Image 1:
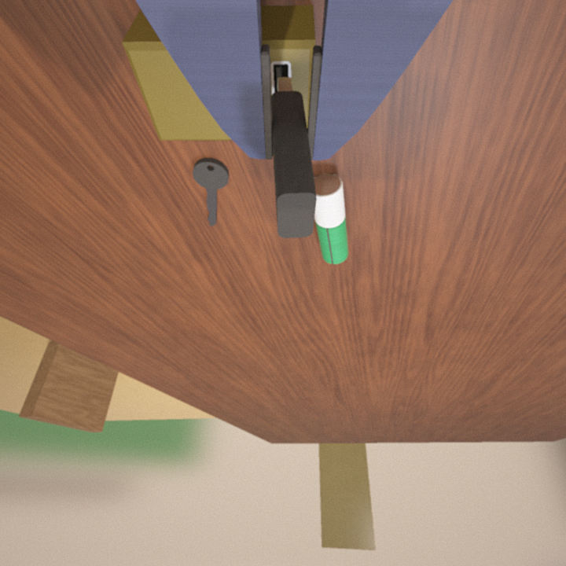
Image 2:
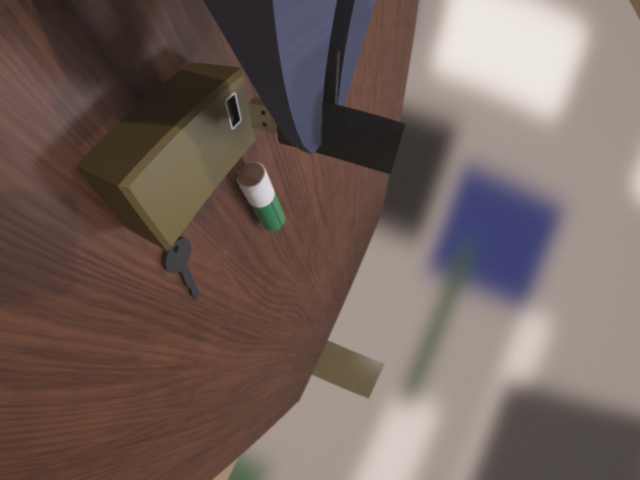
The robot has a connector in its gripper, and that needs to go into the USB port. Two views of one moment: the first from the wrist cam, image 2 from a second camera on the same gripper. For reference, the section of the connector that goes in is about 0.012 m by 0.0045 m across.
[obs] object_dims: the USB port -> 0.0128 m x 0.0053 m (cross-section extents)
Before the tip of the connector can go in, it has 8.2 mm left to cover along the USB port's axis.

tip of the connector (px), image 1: (284, 94)
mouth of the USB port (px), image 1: (281, 82)
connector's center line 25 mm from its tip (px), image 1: (289, 143)
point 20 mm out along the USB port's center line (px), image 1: (279, 116)
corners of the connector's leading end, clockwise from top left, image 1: (277, 77), (291, 76), (290, 110), (277, 111)
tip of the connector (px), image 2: (253, 112)
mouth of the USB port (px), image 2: (233, 111)
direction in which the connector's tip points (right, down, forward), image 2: [-0.94, -0.31, 0.15]
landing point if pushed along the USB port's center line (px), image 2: (235, 108)
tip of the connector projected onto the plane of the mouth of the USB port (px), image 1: (284, 81)
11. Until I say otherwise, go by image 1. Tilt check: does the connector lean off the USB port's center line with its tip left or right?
left
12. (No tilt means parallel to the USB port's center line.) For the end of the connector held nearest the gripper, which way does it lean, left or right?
right
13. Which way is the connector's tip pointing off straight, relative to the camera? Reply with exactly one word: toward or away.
toward
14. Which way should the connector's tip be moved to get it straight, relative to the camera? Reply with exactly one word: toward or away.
away
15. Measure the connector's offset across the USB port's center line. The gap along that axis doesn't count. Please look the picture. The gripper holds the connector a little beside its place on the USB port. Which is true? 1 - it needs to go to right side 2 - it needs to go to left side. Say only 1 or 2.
2
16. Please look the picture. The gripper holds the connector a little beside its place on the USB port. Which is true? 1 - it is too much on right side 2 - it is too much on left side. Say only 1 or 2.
1
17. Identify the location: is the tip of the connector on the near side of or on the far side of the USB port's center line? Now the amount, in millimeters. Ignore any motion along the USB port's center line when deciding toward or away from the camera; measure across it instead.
0.5 mm to the near side
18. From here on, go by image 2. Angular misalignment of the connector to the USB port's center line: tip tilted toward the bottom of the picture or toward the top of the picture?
down
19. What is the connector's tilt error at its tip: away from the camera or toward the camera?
The tip is off by 5° toward the camera.
